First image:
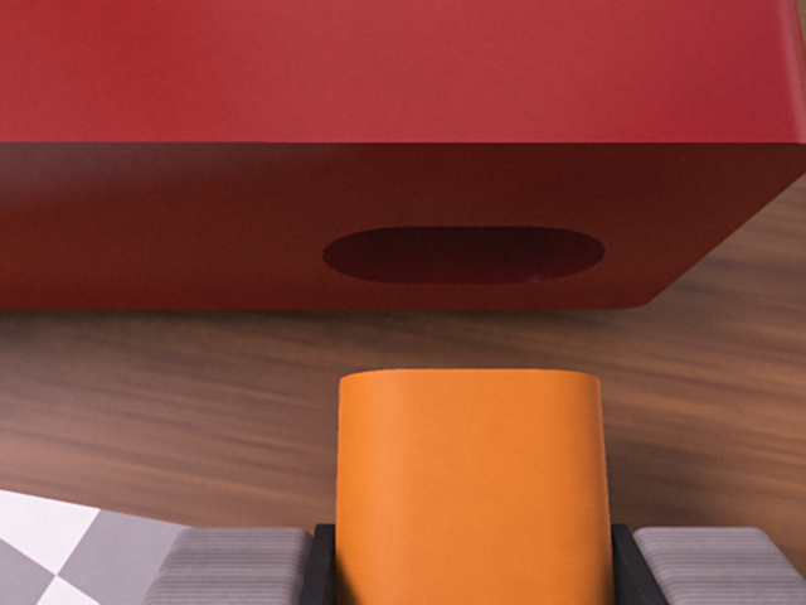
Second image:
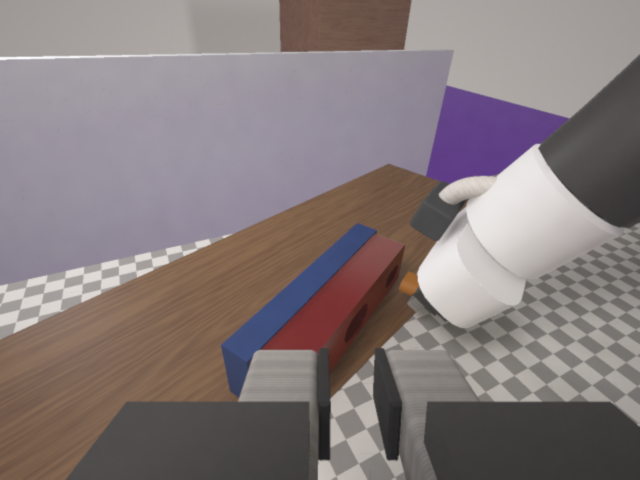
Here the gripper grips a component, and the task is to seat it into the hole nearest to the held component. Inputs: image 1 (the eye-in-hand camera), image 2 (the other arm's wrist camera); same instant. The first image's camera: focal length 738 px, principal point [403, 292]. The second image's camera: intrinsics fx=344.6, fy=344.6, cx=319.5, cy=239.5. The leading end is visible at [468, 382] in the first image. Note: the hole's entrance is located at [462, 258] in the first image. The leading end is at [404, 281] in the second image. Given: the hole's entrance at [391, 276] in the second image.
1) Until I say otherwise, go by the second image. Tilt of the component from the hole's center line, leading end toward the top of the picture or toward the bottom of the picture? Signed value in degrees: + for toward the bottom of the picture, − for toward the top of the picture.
0
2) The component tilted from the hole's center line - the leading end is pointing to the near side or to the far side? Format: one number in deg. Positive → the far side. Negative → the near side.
0
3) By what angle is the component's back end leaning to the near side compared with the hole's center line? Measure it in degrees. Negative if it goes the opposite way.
0
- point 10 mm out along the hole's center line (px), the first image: [464, 362]
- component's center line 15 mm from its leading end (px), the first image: [472, 558]
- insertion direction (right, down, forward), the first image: [0.00, -0.96, 0.28]
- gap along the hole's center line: 11.8 mm
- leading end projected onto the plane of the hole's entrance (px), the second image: [391, 276]
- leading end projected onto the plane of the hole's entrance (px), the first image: [465, 259]
